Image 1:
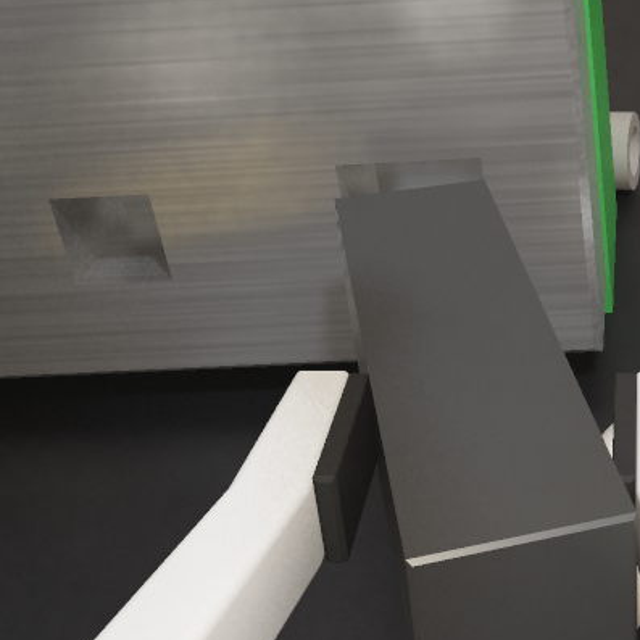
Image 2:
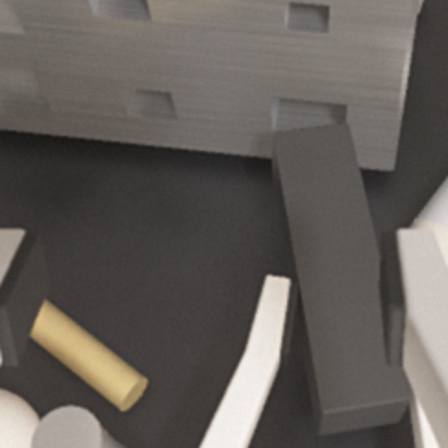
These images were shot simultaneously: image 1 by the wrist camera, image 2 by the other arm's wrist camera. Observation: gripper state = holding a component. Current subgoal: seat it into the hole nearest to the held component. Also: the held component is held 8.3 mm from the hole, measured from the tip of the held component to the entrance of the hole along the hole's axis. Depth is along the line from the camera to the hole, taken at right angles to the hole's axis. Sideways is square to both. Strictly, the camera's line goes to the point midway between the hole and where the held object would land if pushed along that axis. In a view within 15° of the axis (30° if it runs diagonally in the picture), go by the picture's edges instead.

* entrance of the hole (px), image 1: [418, 225]
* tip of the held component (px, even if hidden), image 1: [416, 252]
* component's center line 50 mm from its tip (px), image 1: [481, 464]
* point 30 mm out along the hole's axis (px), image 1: [380, 339]
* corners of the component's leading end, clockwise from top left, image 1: [337, 200], [480, 181], [489, 301], [353, 322]
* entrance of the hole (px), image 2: [308, 121]
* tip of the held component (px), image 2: [309, 146]
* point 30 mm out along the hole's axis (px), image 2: [294, 216]
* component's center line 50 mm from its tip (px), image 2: [343, 318]
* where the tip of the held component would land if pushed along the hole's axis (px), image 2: [312, 121]
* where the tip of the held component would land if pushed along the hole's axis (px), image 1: [425, 225]
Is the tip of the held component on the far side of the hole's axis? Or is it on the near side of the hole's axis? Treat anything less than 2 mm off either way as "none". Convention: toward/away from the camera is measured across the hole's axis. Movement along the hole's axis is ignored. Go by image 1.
none
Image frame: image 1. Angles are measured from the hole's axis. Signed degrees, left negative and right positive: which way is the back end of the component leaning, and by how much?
+16°
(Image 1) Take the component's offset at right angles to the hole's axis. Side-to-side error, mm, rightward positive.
1.0 mm
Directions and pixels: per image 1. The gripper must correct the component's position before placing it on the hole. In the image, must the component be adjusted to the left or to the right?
To the left
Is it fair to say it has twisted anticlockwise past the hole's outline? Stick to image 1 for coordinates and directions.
No
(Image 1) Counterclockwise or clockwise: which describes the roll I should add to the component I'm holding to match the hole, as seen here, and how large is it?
Counterclockwise, 3°.
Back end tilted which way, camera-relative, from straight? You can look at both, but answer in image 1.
Toward the camera.
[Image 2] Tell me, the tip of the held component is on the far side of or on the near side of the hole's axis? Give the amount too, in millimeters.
near side, 0.2 mm
